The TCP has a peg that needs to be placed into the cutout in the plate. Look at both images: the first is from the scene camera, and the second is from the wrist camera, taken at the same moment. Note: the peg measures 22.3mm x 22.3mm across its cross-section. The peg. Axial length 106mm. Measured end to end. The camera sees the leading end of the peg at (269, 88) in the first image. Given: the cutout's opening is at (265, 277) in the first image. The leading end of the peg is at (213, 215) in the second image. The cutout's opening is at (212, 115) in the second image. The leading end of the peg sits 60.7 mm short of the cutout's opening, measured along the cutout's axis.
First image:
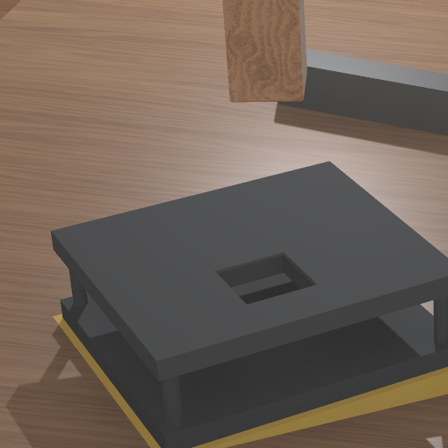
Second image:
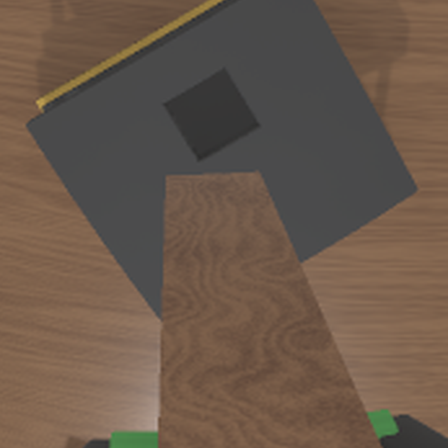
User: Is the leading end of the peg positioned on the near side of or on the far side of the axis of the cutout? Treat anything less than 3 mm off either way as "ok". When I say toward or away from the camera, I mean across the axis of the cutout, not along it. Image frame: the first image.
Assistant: Far side

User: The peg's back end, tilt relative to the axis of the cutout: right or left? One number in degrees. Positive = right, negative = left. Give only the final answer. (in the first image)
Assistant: 0

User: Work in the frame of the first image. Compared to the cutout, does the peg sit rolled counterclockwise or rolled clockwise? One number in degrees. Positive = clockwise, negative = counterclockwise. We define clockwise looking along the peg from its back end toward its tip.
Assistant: +29

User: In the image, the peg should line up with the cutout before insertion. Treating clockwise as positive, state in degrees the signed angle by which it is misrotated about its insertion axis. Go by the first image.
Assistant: +29°
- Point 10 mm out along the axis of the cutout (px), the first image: (263, 250)
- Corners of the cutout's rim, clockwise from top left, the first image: (216, 271), (282, 253), (314, 284), (247, 303)
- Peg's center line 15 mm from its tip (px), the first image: (266, 42)
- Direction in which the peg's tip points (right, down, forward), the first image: [0.02, 0.86, 0.51]
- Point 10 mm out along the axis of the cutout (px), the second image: (214, 122)
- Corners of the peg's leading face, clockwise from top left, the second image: (169, 177), (255, 173), (255, 249), (171, 253)
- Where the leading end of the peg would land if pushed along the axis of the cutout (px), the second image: (201, 146)
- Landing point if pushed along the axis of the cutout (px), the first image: (279, 260)
